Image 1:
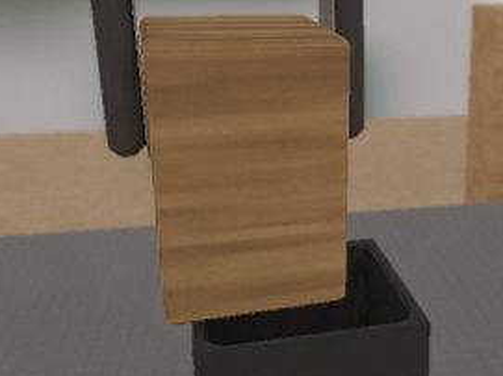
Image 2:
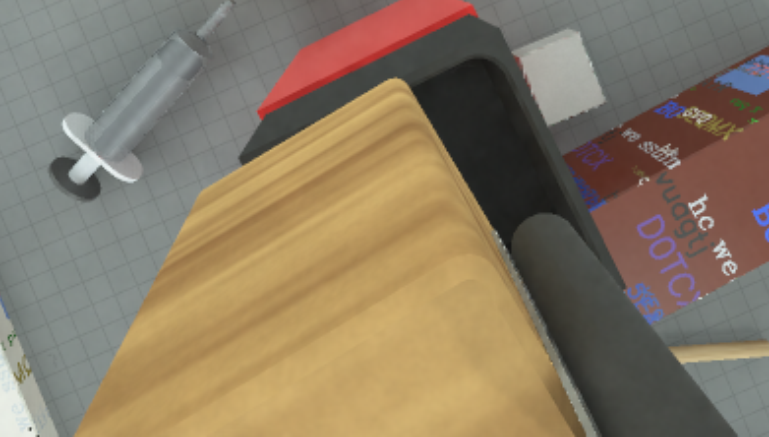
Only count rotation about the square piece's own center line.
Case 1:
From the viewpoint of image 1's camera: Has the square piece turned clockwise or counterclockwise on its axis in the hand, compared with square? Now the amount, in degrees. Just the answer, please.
0°
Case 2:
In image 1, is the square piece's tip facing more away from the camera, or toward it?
Away
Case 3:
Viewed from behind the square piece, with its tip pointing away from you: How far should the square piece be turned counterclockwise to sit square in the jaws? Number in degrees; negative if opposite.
0
